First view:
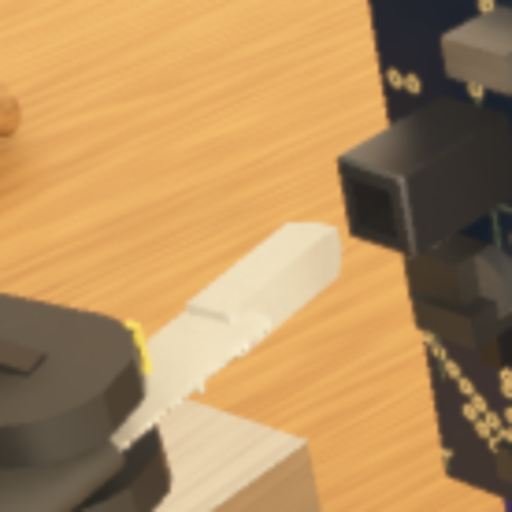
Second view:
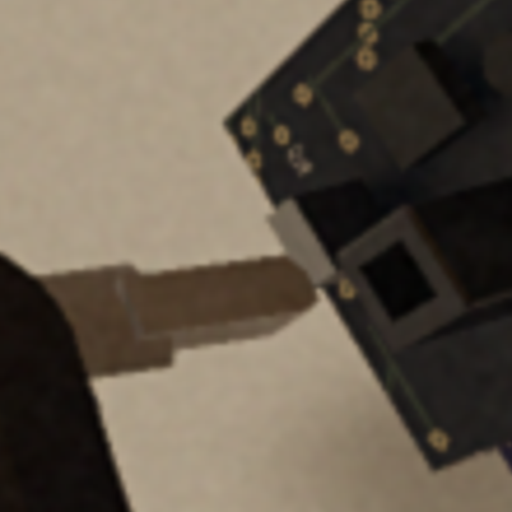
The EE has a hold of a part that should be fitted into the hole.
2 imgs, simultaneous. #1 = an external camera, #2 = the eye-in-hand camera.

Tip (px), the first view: x=329, y=236
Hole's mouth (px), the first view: x=373, y=208
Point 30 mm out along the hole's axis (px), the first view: x=144, y=345
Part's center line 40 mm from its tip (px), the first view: x=45, y=467
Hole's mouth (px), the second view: x=396, y=281
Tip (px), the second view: x=302, y=292
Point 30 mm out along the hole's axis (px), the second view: x=77, y=376
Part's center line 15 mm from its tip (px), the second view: x=142, y=315
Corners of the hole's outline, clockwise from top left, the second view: x=357, y=267, x=401, y=237, x=438, y=295, x=392, y=323
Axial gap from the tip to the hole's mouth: 7.5 mm
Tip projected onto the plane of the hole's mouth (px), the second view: x=378, y=269
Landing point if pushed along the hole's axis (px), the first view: x=383, y=203

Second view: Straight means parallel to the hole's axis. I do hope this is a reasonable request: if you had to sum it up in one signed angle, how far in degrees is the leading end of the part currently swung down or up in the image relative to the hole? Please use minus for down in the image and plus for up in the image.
-7°

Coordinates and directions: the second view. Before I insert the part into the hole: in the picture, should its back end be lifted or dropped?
Dropped

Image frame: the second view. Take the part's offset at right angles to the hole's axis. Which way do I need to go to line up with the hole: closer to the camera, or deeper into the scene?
Closer to the camera.

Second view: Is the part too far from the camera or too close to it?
Too far from the camera, by 1.3 mm.

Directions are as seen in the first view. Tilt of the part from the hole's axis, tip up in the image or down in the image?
Up

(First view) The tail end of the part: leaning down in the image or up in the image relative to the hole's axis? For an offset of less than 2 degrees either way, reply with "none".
Down
